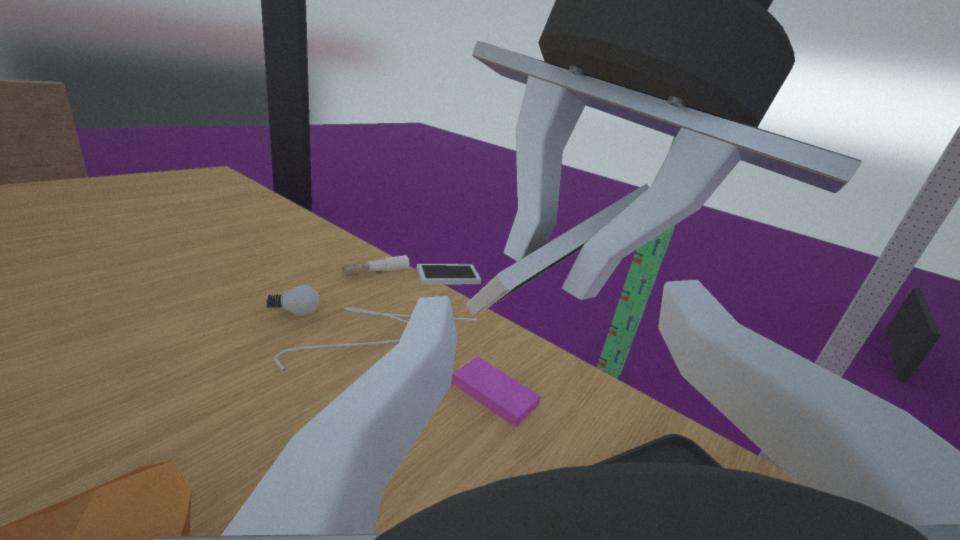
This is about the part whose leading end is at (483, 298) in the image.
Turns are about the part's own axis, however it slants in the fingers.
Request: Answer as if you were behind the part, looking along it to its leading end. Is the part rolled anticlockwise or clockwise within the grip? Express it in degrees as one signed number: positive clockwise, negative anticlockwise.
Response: -30.0
